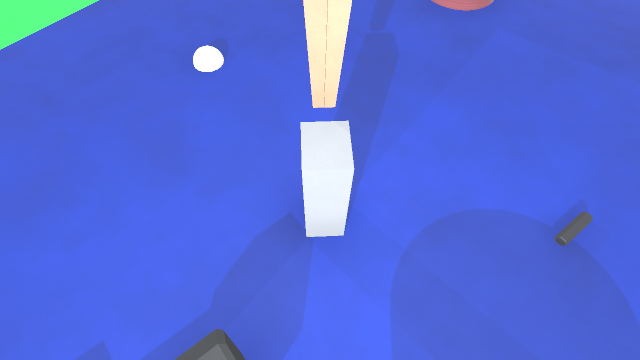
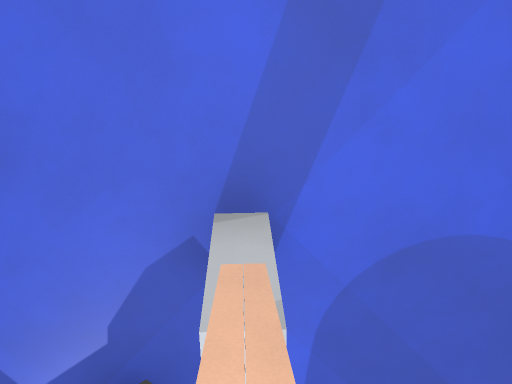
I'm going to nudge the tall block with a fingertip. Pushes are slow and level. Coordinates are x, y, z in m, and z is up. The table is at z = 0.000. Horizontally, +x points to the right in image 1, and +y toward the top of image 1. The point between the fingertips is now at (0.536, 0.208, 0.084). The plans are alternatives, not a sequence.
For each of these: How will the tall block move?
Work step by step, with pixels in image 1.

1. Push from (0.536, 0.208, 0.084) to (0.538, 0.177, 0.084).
Center of mass: (324, 186)
Path: (323, 103) to (326, 145)
The push is 0.084 m up, and the edge of the base is 0.016 m past the center of mass.
Tipping takes table friction over about 0.2, and most tables have more.
Answer: It starts to tip over.

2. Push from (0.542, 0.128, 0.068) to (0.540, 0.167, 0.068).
Center of mass: (324, 186)
Path: (335, 238) to (330, 174)
The push is 0.068 m up, and the edge of the base is 0.017 m past the center of mass.
Tipping takes table friction over about 0.2, and most tables have more.
Answer: It starts to tip over.
